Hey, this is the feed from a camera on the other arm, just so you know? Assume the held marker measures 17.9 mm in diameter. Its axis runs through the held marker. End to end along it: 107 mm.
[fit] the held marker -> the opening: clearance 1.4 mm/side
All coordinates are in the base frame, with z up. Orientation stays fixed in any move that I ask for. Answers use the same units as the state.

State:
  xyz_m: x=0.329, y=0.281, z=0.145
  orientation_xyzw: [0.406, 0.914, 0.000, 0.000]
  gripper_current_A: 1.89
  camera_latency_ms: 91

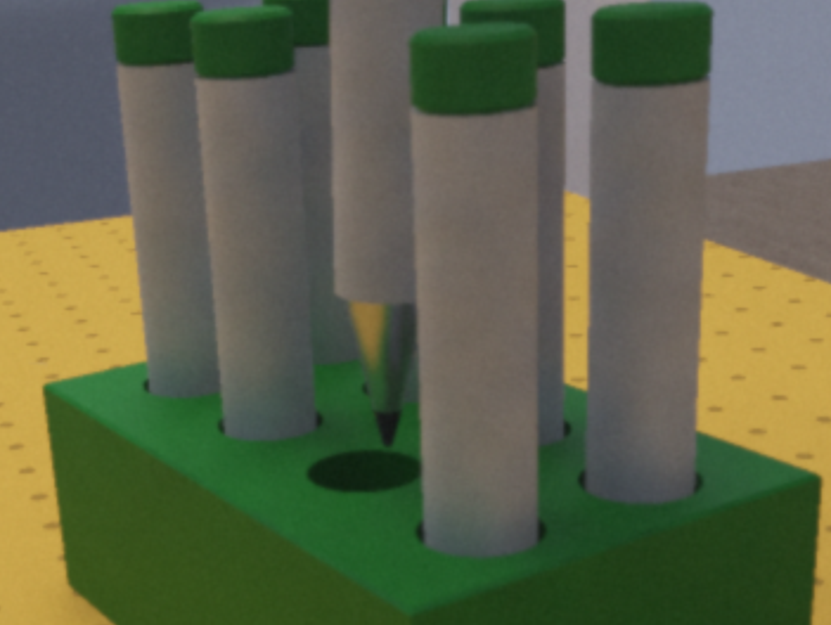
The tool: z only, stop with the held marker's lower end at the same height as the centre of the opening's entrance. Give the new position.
x=0.329, y=0.281, z=0.141
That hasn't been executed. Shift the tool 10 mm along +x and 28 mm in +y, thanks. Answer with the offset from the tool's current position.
x=0.010, y=0.028, z=0.000
